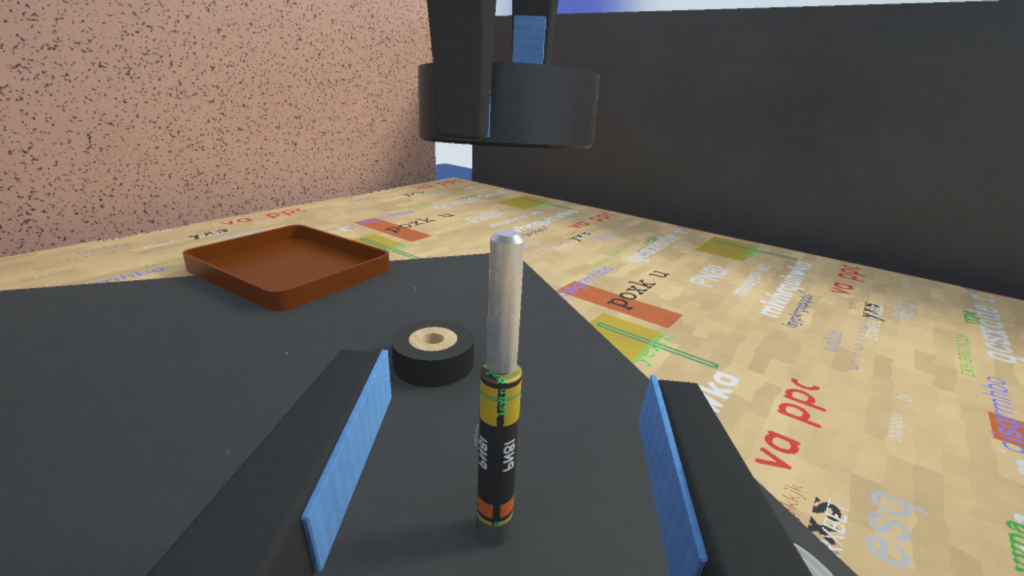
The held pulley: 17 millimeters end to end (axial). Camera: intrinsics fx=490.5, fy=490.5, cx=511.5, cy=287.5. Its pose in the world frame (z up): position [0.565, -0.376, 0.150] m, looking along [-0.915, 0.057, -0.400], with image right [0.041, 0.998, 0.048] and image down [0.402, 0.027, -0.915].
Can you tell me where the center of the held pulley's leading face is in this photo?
(506, 143)
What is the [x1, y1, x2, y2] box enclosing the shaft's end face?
[496, 229, 518, 236]
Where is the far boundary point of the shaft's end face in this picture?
(507, 229)
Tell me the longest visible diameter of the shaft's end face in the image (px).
22
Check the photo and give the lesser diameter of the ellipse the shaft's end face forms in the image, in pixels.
7
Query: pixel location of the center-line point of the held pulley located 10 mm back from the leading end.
(508, 101)
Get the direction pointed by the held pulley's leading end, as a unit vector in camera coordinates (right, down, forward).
[-0.05, 0.95, 0.31]
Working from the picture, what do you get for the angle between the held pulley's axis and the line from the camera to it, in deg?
88
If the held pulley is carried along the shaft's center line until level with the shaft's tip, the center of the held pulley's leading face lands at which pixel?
(502, 228)
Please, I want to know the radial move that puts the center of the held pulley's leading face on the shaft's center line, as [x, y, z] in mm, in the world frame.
[4.3, 1.2, 0.0]
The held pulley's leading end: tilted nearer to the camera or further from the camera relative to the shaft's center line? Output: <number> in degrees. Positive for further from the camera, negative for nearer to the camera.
-5
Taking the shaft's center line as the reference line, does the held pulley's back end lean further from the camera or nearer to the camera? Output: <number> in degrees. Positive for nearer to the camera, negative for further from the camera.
-5
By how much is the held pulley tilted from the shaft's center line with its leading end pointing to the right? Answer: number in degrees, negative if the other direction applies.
0
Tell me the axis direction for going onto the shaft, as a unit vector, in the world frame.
[0.00, 0.00, -1.00]
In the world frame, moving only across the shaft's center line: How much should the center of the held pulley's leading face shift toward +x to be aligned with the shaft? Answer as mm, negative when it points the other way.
+4.3
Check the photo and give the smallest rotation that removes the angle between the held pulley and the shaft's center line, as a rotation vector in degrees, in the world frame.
[0, 5, 0]
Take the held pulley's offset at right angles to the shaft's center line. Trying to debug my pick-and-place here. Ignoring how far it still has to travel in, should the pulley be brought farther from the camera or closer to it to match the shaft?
Closer
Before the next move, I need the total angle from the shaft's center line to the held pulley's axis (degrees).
5
